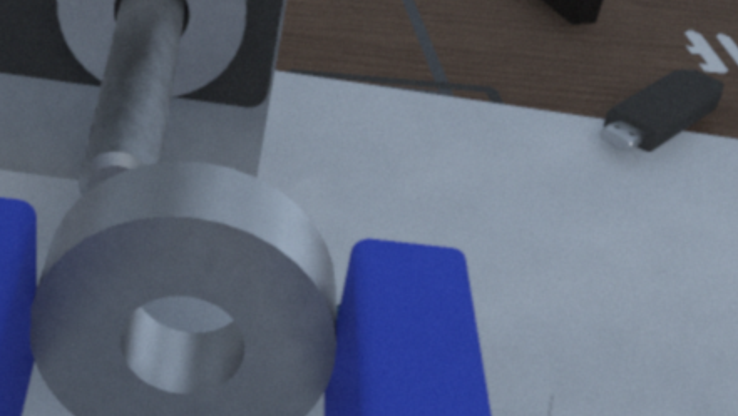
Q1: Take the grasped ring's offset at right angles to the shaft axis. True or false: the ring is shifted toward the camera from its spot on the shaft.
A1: True

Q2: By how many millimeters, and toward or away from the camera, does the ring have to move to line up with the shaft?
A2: 11.3 mm away from the camera.

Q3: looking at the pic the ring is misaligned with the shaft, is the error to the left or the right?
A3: to the right

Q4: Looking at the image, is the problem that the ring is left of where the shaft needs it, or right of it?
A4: It's right of it.
